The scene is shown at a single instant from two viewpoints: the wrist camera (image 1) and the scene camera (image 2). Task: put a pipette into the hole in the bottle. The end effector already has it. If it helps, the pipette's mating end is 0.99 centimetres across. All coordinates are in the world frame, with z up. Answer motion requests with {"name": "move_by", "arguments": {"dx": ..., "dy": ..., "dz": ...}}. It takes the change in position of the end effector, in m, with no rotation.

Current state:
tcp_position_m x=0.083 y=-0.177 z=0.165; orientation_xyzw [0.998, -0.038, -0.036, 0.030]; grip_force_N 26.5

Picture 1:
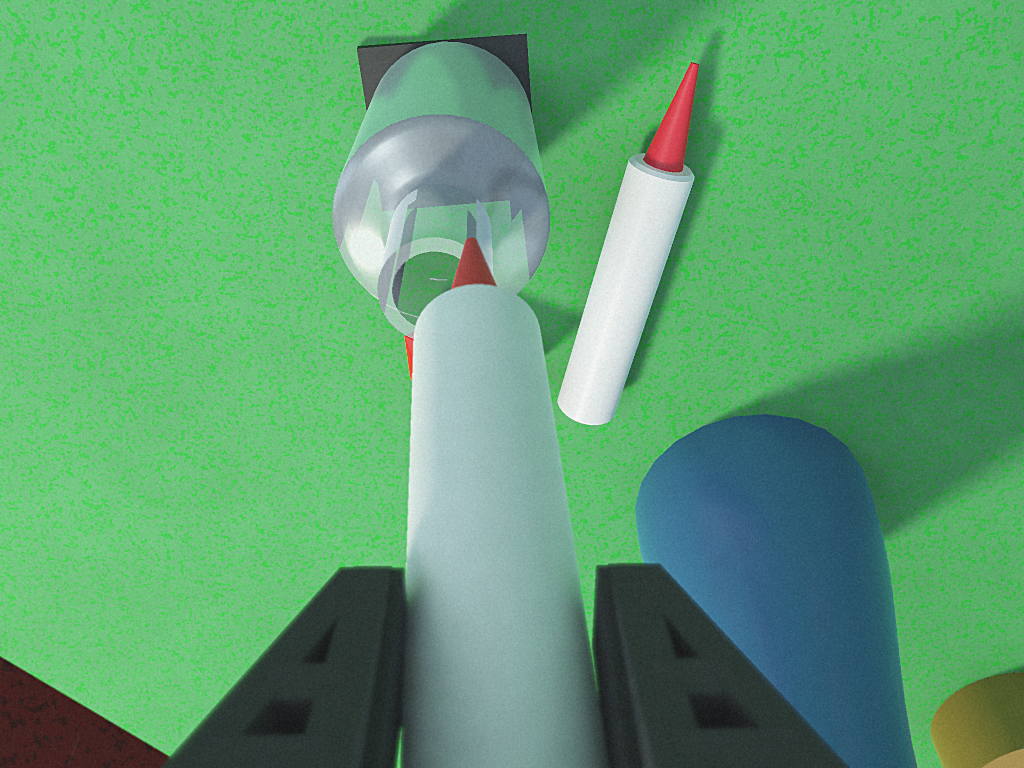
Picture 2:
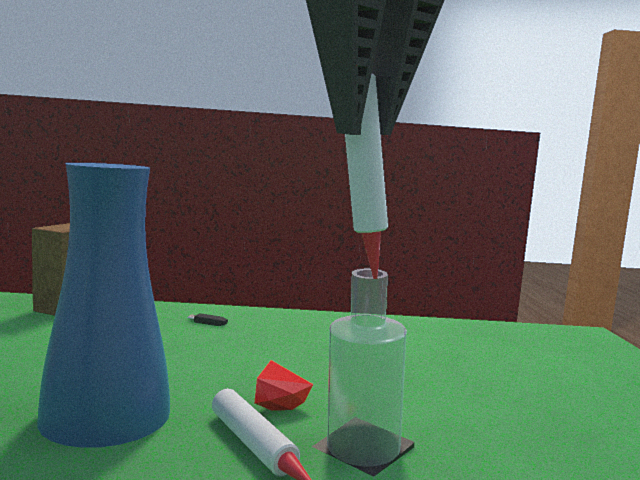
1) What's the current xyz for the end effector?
x=0.083 y=-0.177 z=0.165

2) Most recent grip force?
26.5 N

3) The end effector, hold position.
{"name": "move_by", "arguments": {"dx": 0.000, "dy": 0.000, "dz": 0.000}}
